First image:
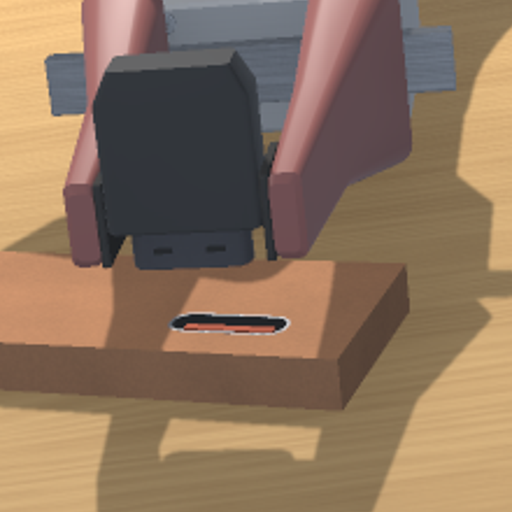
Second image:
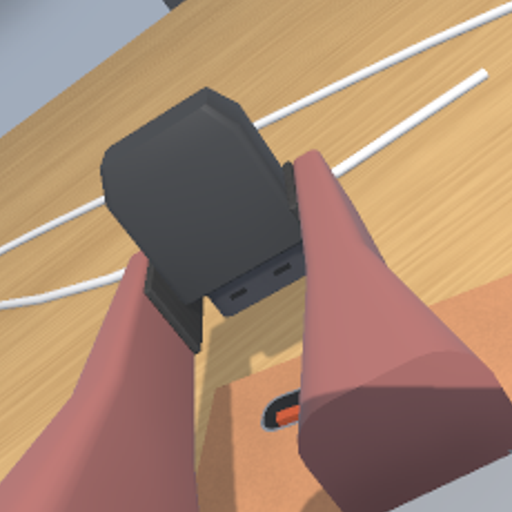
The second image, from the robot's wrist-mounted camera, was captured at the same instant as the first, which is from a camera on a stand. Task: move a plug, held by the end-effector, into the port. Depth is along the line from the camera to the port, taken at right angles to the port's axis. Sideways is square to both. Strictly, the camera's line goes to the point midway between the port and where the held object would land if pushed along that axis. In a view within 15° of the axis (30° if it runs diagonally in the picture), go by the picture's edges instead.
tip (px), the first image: (194, 261)
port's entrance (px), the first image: (228, 323)
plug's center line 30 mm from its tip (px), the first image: (175, 104)
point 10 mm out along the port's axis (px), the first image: (223, 274)
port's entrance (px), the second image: (314, 399)
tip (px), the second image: (269, 285)
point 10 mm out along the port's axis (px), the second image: (286, 364)
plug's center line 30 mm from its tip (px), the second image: (181, 164)
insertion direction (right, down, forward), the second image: [0.54, 0.74, 0.41]
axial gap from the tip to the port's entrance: 18.1 mm
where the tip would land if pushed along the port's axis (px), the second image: (317, 348)
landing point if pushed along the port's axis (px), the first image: (205, 353)
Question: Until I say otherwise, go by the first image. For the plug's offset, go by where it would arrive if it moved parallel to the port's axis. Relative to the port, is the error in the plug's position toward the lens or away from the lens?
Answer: Toward the lens
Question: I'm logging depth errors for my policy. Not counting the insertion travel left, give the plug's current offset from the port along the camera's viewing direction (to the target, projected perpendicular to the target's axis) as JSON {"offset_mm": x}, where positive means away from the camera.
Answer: {"offset_mm": -13.4}
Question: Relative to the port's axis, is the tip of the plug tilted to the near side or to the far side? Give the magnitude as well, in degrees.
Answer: far side, 1.2 degrees
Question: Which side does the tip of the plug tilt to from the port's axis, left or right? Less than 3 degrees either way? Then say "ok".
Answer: ok
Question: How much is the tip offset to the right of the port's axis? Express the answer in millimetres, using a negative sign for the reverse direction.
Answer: -4.9
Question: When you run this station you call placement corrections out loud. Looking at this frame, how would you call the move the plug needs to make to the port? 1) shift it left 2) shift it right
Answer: 2
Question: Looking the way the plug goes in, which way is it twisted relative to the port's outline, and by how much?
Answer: Counterclockwise, 11.1°
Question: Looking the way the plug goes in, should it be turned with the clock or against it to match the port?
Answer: With it
